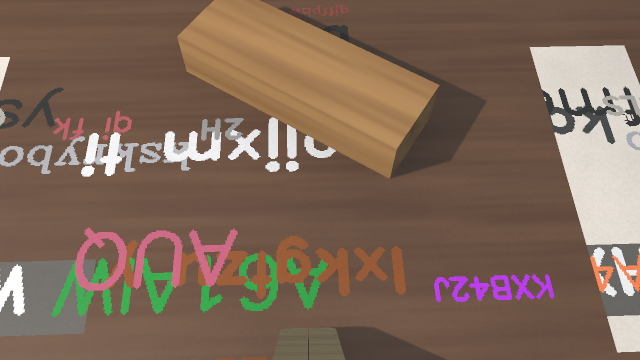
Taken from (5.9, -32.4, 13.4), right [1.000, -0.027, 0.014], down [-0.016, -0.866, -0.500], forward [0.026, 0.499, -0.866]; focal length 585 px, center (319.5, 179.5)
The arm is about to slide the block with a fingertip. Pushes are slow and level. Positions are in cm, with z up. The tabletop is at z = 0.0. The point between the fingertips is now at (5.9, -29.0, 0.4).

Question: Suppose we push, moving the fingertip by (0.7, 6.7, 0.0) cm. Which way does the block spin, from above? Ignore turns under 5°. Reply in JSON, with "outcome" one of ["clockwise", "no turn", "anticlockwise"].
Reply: {"outcome": "anticlockwise"}

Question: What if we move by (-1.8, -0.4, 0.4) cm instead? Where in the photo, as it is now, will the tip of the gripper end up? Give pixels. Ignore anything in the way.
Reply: (221, 357)

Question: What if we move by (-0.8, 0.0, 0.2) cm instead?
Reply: (272, 338)
